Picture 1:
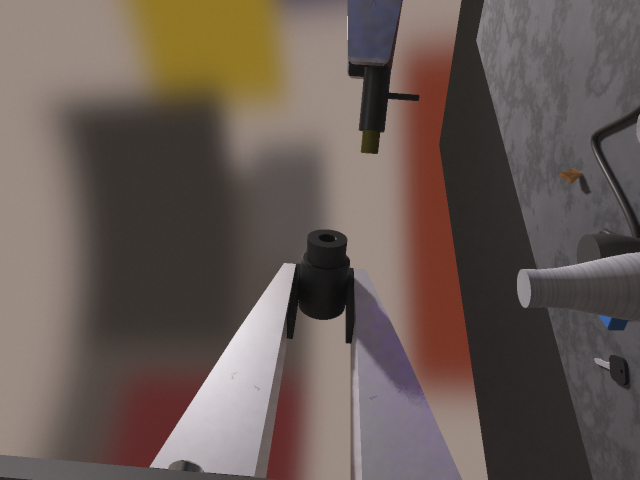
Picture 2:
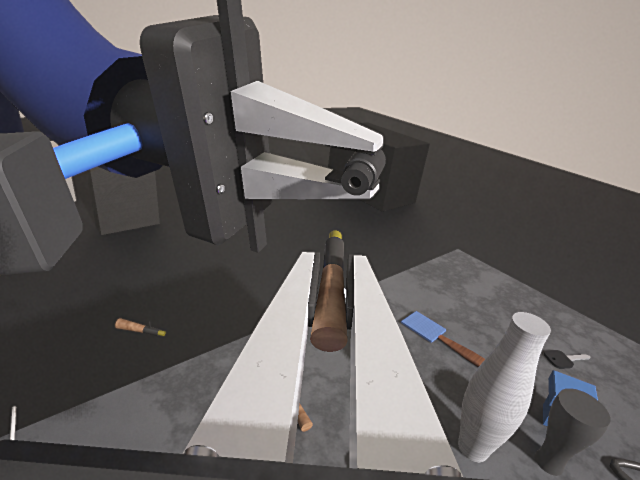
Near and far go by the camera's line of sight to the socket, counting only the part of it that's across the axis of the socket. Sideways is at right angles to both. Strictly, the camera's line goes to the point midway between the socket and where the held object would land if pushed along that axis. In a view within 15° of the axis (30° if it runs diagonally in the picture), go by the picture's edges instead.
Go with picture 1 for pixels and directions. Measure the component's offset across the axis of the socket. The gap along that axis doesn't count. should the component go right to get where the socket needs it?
no
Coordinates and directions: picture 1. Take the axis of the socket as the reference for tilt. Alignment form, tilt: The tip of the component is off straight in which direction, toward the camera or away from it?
The tip is off straight by 16° toward the camera.
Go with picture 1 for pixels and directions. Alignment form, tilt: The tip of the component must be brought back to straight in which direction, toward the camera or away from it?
The tip must be brought back 16° away from the camera.
